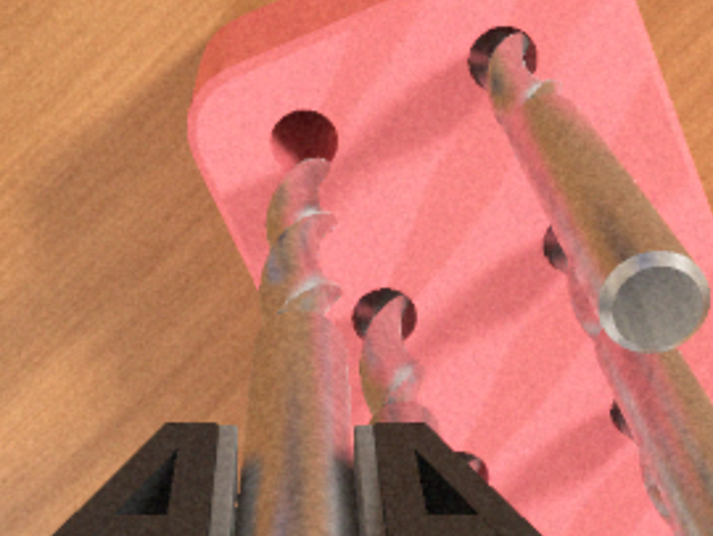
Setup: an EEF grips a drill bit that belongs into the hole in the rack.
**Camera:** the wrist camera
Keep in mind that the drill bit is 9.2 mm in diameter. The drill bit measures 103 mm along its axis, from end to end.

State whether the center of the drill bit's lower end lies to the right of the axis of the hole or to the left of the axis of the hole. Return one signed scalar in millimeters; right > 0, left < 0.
0

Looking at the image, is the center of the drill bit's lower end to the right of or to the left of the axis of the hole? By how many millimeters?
0 mm

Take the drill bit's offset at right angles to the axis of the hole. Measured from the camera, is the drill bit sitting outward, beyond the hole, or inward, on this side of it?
Outward

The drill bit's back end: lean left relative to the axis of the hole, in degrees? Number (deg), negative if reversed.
1

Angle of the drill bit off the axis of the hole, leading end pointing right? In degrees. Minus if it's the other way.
1

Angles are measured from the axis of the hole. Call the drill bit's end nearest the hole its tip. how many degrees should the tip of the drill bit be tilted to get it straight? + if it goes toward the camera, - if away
+3°

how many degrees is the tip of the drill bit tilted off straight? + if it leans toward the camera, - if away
-3°

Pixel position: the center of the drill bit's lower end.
(302, 179)

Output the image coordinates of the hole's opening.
(304, 142)

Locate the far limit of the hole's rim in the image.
(305, 174)

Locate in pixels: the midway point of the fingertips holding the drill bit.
(295, 455)

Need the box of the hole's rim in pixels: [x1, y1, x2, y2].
[269, 109, 338, 174]

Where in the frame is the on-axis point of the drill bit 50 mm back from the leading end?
(300, 323)

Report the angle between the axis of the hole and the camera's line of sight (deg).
19°

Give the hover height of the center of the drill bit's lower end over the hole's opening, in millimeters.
2 mm

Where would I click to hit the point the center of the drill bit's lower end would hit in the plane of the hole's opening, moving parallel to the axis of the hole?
(302, 175)
